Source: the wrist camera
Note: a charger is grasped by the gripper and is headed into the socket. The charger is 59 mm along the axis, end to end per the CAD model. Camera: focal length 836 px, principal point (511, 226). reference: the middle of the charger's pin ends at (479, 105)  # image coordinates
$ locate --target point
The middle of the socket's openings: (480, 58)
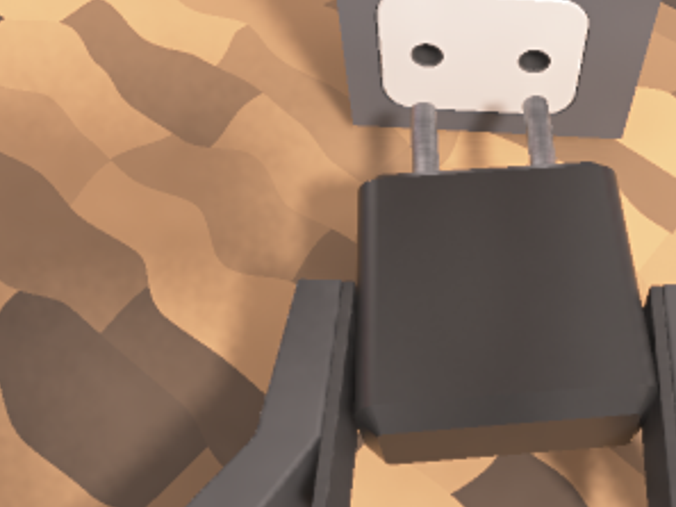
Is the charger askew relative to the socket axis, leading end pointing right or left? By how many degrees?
left, 6°
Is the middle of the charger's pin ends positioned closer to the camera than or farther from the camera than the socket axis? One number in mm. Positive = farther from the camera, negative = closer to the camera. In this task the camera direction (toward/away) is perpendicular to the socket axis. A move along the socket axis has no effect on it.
-0.1
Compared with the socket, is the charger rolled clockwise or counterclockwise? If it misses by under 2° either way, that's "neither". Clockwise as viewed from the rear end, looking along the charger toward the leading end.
counterclockwise
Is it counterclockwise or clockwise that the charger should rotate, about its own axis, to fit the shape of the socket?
clockwise
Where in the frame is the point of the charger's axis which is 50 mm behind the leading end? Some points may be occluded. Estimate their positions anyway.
(504, 379)
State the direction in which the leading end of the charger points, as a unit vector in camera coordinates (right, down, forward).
[-0.09, -0.83, 0.55]
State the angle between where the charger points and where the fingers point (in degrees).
6°
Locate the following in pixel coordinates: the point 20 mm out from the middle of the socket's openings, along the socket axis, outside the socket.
(477, 146)
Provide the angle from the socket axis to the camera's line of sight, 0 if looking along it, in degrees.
45°
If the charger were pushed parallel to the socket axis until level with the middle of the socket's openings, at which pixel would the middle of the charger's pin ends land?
(481, 58)
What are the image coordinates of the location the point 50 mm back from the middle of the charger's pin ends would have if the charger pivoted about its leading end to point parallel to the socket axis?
(468, 379)
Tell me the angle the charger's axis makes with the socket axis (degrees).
6°
